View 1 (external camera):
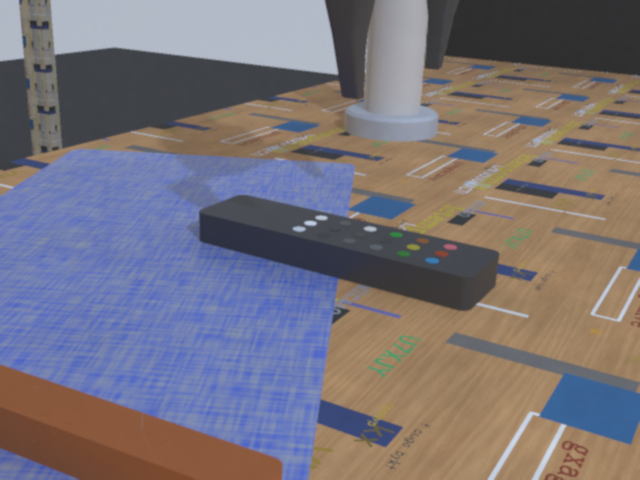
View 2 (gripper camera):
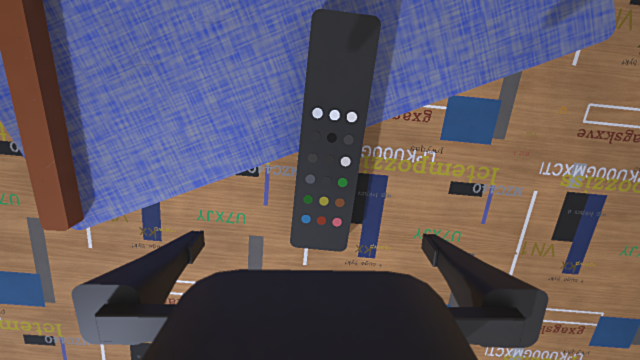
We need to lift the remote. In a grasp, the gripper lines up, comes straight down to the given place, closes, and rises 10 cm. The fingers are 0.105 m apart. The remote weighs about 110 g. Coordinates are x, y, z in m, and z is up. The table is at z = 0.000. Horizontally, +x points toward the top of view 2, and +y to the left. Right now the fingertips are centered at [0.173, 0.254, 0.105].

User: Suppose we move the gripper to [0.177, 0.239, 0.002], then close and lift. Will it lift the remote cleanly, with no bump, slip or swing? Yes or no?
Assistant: Yes
